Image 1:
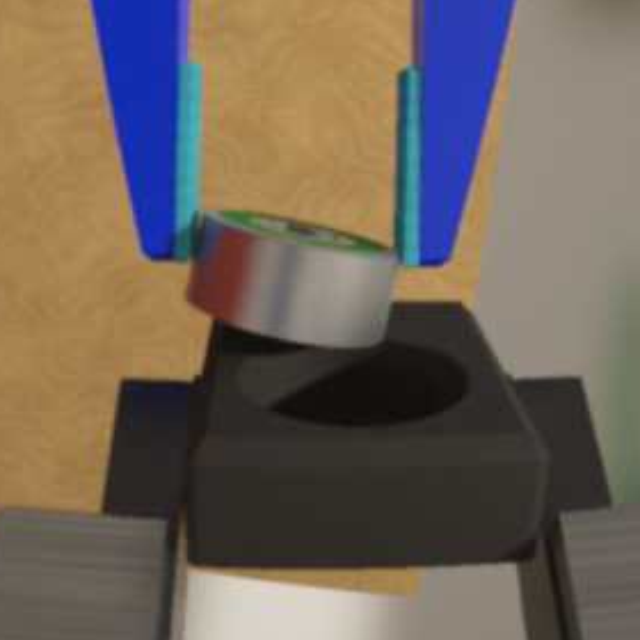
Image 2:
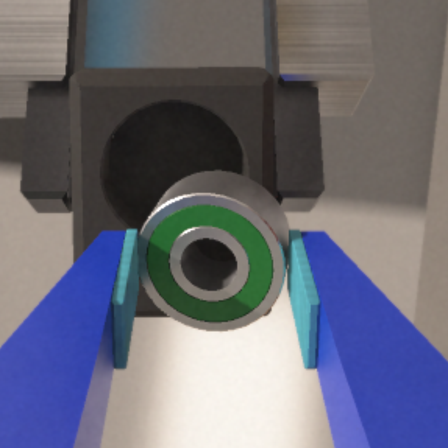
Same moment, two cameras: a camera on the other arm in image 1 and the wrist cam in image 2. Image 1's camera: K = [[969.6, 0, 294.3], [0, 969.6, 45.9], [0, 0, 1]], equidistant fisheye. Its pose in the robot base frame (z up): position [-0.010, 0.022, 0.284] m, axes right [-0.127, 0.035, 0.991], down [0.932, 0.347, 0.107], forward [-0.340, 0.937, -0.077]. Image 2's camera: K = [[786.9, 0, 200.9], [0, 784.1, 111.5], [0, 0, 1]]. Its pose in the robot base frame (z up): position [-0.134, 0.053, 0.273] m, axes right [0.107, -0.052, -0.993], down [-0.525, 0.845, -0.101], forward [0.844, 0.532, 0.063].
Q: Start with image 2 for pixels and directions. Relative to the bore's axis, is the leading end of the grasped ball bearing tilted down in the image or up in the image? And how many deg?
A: 8° up

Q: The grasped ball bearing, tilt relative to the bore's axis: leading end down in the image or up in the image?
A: Up

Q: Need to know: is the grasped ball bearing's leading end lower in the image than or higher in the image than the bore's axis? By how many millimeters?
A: 12 mm lower

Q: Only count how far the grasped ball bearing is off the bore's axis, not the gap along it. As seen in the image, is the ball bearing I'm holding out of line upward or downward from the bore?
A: downward

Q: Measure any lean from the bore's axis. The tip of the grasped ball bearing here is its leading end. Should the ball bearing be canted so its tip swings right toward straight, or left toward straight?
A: Left

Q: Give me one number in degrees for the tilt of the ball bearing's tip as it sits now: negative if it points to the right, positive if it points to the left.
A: -12°
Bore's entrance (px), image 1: (353,375)
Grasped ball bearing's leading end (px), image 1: (283,315)
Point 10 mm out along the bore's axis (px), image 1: (356,300)
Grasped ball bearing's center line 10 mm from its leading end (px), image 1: (299,244)
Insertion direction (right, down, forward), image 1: [-0.01, 1.00, 0.08]
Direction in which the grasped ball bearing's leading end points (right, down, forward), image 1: [-0.22, 0.97, -0.07]
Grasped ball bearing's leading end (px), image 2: (220,237)
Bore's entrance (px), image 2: (174,173)
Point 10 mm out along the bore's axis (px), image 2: (173,184)
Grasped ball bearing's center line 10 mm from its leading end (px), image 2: (210,260)
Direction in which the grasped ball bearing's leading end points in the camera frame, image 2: [0.19, -0.27, 0.94]
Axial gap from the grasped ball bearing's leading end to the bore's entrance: 4 mm
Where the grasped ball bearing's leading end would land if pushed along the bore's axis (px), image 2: (219,231)
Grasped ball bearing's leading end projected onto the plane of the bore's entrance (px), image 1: (283,340)

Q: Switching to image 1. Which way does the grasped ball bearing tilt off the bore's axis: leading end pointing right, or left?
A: Left

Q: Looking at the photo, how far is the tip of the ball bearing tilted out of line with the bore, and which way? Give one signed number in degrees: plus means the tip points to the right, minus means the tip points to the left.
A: -12°
